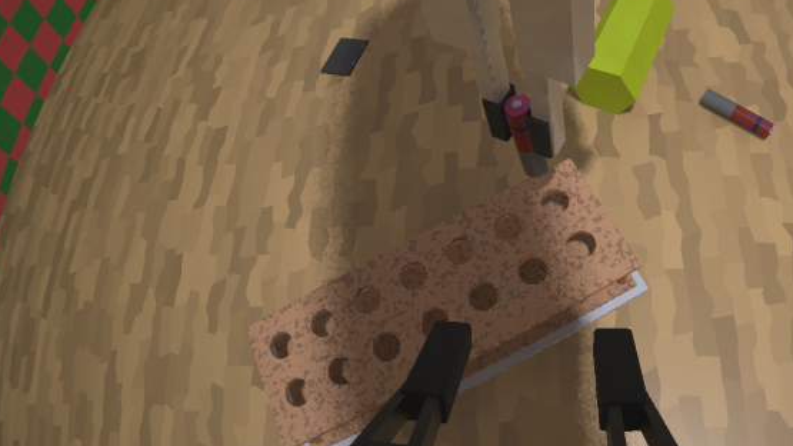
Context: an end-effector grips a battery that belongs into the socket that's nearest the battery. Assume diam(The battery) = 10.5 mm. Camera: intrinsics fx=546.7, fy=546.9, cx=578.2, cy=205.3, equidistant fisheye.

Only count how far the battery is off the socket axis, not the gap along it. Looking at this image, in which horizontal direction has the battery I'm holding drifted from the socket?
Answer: To the left.

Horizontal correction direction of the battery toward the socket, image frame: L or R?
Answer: R

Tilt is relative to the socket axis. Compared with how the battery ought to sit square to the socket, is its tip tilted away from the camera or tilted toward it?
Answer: Toward it

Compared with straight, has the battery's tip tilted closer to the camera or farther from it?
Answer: Closer to the camera.

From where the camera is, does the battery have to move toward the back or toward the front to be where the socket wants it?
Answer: front

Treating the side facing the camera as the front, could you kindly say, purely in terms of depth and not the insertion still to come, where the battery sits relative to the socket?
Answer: Behind it

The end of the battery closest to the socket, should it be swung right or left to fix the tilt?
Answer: It should be swung left.

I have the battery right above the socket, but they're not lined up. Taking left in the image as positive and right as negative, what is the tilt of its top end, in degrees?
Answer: 3°

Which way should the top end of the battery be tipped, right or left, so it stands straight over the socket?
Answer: It should be tipped right.
